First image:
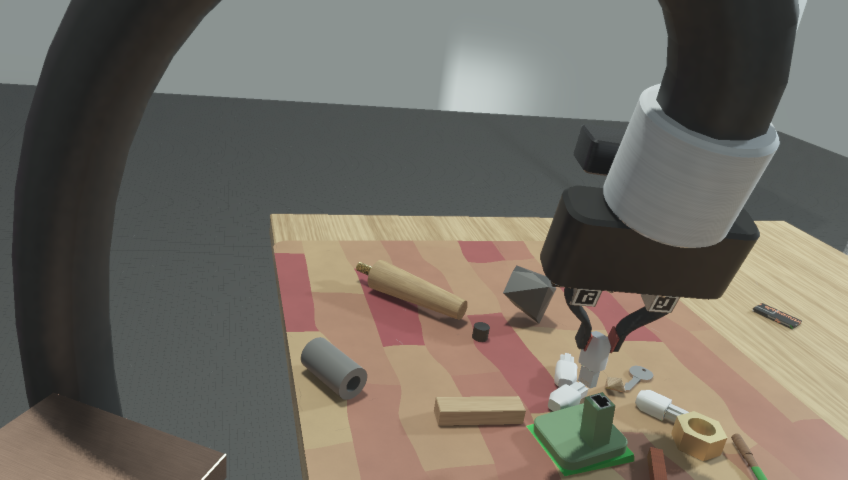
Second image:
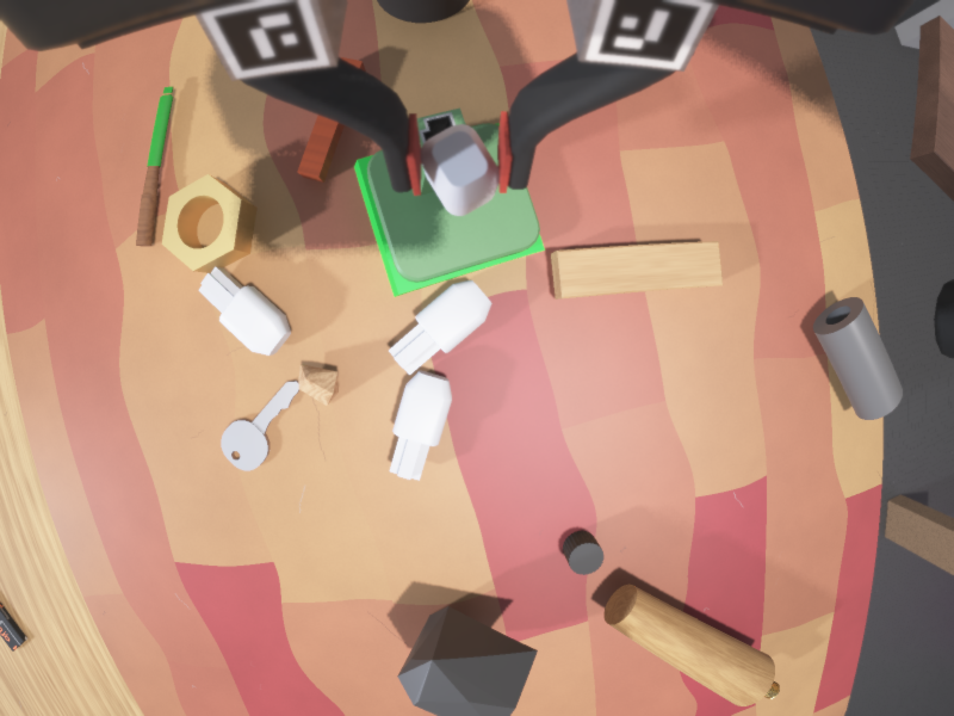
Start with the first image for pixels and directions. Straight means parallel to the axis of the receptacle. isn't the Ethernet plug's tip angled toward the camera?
yes
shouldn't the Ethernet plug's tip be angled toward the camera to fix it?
no
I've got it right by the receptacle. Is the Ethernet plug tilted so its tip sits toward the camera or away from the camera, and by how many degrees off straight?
Tip toward the camera, 8°
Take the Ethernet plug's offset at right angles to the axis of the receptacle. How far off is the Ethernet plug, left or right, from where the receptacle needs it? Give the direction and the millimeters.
10.6 mm left
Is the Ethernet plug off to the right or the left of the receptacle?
It's off to the left.
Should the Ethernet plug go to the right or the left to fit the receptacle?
It should go to the right.
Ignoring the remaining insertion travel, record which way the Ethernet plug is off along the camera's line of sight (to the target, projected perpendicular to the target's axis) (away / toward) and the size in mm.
Away, 14.1 mm
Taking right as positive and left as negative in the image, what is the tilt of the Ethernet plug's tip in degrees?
-5°
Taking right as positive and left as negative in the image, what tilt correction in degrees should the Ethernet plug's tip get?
5°
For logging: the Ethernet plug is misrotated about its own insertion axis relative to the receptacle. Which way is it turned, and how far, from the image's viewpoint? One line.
counterclockwise 13 degrees
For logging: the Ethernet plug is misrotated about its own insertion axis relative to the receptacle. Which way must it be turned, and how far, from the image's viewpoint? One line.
clockwise 13 degrees
